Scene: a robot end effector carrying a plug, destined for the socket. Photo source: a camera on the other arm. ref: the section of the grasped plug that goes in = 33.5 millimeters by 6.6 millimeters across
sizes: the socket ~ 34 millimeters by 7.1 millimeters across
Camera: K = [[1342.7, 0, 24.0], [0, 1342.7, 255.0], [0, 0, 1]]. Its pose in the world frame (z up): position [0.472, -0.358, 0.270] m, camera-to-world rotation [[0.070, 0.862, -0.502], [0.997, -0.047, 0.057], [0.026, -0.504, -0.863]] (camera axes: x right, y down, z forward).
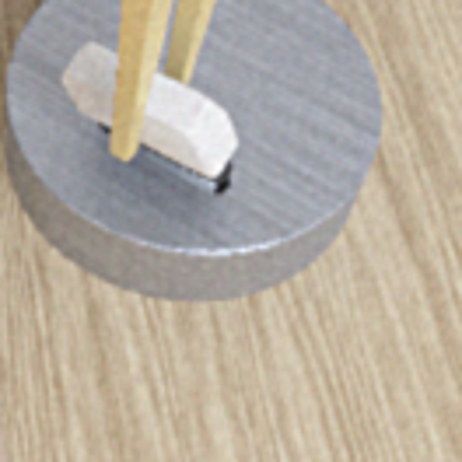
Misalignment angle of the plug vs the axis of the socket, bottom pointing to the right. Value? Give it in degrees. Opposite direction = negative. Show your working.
Bottom at [165, 143]
10 mm back along its center line: [156, 125]
If it were straight, that would be at [170, 116]
The difference has a component of 12.2 px to the left
At about 4.65 px/mm, that's 12.2 / 4.65 = 2.6 mm
Its top leans asin(2.6 / 10) = 15° that way, so its bottom points to the right
So: 15
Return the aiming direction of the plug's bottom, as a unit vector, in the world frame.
[-0.17, 0.32, -0.93]
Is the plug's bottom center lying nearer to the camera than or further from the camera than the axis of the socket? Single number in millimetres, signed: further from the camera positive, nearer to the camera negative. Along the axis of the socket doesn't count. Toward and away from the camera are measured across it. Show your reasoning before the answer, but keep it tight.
Bottom at [165, 143], socket at [164, 151]
Gap along the axis ≈ 3.2 mm
Pushed straight in, it lands at [163, 151]
Its miss has a component of 0.2 px nearer to the camera
Scale that way ≈ 3.65 px/mm
Offset = 0.2 / 3.65 = 0.1 mm
So: -0.1
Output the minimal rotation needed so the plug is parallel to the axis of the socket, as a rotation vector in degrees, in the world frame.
[-19, -10, 0]
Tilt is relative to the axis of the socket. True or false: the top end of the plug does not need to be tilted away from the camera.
False
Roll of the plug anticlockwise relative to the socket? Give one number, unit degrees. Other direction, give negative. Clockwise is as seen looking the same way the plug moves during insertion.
0
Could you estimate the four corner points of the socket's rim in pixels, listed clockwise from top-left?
[110, 104], [236, 178], [219, 199], [93, 125]
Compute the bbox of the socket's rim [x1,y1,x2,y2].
[93, 104, 236, 199]
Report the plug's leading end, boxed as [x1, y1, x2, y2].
[97, 100, 237, 188]
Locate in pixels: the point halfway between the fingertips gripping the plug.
[147, 123]
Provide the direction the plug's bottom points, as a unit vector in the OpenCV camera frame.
[0.29, 0.30, 0.91]
